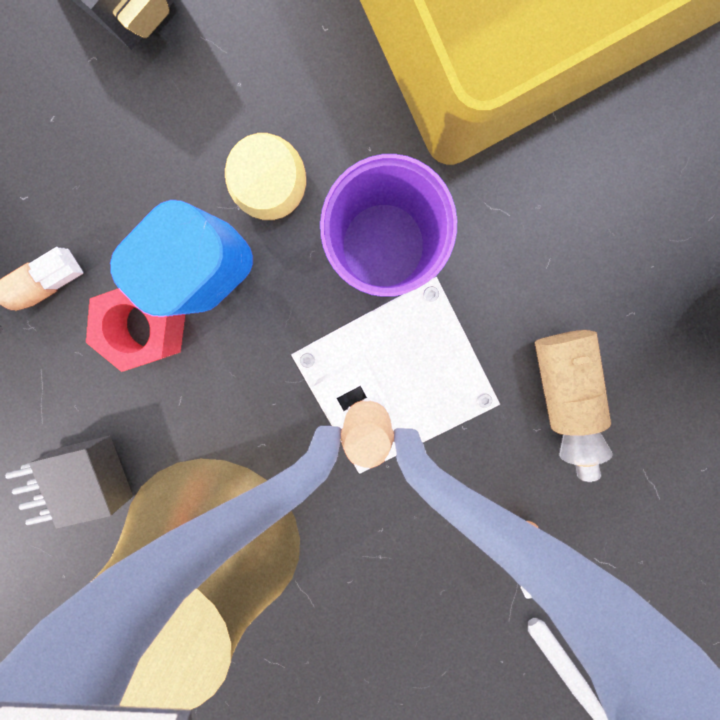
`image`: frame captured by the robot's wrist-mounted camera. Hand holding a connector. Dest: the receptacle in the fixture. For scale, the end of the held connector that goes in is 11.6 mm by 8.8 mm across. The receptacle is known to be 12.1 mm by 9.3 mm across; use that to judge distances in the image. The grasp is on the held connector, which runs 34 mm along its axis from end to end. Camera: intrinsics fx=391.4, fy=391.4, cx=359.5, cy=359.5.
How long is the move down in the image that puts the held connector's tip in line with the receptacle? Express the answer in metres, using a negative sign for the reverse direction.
0.0038
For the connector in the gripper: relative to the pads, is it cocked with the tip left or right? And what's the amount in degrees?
0 deg
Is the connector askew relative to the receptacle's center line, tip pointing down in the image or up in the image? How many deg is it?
0 deg
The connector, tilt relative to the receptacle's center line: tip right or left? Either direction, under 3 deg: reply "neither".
neither
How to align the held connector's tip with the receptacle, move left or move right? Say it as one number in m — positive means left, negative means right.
0.0066
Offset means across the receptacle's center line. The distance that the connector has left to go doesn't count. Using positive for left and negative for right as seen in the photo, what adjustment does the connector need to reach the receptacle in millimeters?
+6.6 mm
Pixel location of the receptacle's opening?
[352, 398]
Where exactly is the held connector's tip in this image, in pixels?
[367, 408]
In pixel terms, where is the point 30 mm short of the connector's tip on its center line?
[367, 440]
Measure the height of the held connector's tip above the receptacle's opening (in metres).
0.0264 m
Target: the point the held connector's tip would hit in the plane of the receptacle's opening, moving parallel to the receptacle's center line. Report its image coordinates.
[368, 389]
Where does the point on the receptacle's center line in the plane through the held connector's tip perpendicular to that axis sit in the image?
[348, 418]
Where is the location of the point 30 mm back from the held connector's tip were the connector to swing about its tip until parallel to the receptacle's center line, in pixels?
[366, 440]
